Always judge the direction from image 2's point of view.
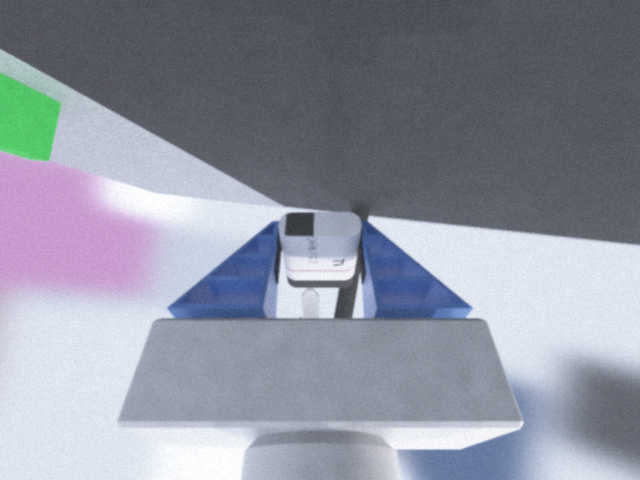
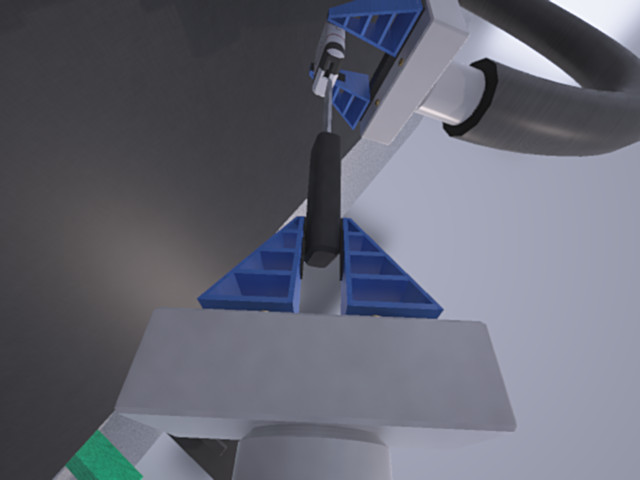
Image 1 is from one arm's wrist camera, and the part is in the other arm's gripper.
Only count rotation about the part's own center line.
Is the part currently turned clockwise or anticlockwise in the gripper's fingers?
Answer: clockwise
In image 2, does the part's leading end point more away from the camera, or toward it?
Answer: away
